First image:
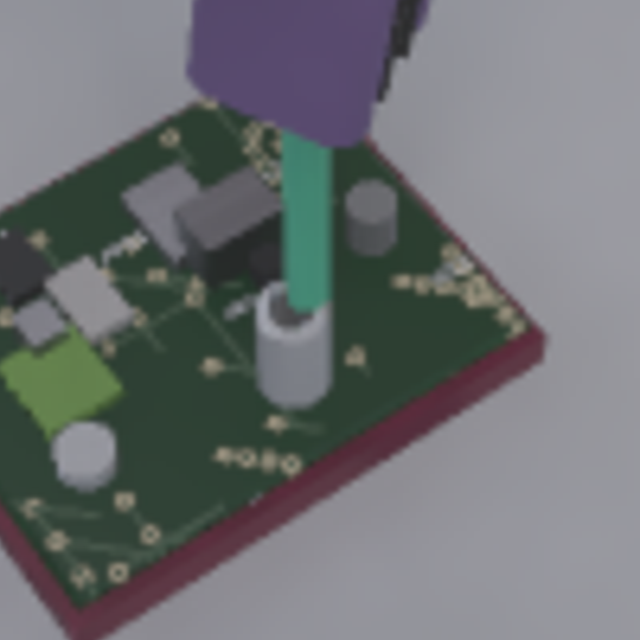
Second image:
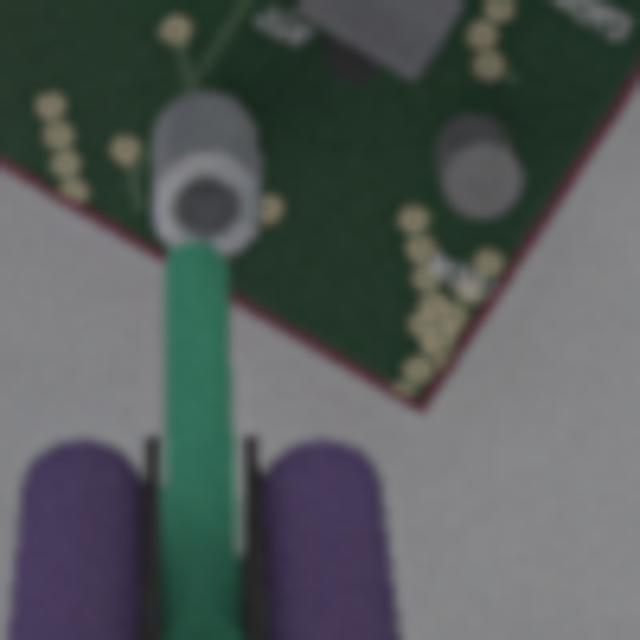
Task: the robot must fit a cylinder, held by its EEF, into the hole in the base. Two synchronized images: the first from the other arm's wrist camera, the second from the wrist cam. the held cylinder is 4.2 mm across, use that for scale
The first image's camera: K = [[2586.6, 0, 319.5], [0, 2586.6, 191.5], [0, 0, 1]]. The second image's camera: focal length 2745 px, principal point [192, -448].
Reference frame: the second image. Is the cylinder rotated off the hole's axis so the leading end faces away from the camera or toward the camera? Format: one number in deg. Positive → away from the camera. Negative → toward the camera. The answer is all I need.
0
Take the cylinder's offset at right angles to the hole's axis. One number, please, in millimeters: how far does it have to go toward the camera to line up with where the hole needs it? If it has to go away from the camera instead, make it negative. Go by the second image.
+2.2 mm
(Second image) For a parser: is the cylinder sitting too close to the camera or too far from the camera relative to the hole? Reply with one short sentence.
It is too far from the camera.
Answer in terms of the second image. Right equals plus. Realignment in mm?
0.9 mm
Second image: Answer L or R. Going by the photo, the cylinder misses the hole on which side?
L
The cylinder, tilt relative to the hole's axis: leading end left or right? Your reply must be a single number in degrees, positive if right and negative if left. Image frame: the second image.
0
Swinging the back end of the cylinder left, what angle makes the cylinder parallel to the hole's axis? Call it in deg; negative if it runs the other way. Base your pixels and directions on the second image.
0
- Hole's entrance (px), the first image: [291, 308]
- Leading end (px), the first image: [308, 296]
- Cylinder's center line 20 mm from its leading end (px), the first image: [305, 177]
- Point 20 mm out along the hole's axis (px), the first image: [288, 192]
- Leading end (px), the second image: [195, 266]
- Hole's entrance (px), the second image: [207, 208]
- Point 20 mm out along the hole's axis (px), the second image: [211, 329]
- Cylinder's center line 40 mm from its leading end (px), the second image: [201, 564]
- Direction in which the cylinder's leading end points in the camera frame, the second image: [-0.01, -0.13, 0.99]
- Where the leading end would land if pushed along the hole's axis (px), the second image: [195, 239]
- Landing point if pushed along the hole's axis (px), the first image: [308, 322]
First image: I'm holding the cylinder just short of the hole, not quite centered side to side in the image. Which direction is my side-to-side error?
Rightward.
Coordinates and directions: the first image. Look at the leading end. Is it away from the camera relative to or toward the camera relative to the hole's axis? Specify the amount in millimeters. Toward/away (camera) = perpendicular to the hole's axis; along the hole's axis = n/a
Toward, 1.7 mm
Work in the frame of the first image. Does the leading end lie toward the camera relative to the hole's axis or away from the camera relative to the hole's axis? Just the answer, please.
Toward
